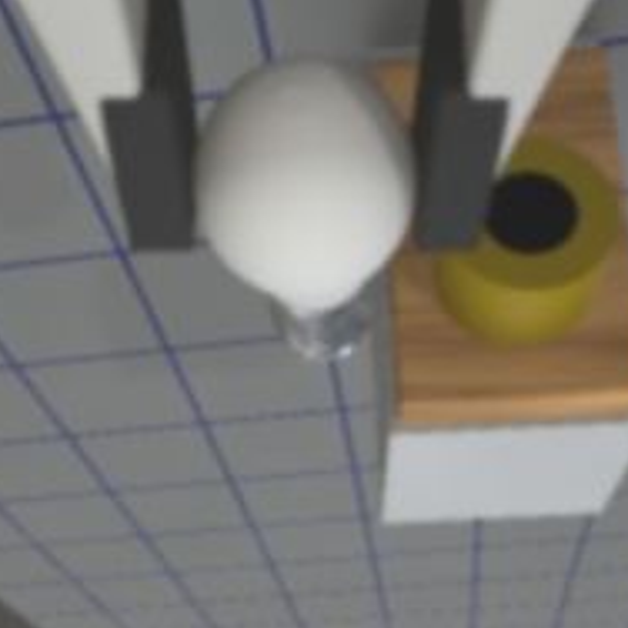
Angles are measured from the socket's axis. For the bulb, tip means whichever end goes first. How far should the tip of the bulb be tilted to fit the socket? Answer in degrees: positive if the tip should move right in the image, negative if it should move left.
-3°
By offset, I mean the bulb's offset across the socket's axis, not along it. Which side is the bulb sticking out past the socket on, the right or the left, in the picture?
left
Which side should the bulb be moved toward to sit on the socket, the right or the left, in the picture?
right
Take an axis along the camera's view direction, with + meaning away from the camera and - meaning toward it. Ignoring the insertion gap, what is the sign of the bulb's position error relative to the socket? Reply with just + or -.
-
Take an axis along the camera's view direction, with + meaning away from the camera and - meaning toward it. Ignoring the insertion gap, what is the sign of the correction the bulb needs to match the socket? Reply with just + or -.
+
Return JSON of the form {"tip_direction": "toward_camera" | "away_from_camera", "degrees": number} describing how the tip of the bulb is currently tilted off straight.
{"tip_direction": "away_from_camera", "degrees": 2}
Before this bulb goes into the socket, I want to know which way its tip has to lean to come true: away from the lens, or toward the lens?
Toward the lens
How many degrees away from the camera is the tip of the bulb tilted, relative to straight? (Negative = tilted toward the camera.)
2°
